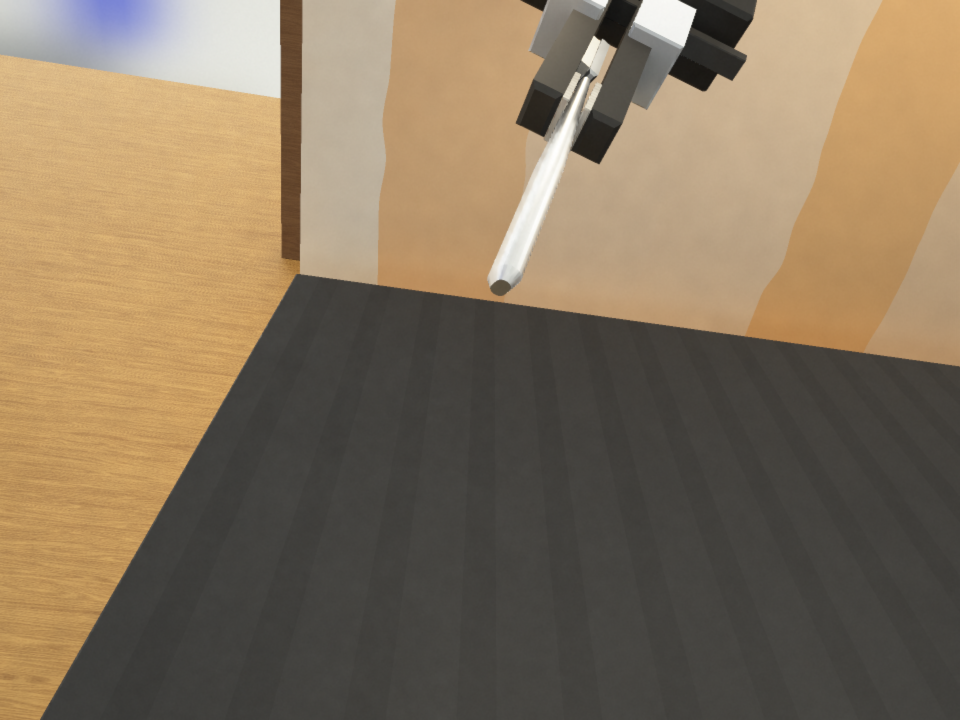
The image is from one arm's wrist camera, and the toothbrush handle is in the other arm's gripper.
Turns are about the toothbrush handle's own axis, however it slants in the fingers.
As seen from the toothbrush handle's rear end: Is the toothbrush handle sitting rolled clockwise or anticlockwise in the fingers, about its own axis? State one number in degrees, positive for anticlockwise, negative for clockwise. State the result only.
16
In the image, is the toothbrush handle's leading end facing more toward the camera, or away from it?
Toward
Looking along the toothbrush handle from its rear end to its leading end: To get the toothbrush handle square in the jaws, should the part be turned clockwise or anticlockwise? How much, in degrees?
16° clockwise
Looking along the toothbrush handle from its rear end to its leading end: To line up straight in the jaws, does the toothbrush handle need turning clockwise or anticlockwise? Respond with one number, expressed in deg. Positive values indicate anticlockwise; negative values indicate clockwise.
-16
